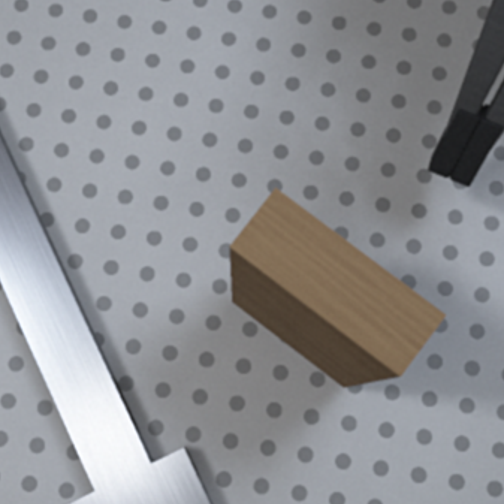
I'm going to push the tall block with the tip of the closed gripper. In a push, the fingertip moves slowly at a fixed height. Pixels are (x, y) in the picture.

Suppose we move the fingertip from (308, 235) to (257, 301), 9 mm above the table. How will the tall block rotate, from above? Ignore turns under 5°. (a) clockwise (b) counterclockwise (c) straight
b

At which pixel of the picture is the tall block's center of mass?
(316, 307)

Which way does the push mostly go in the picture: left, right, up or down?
down
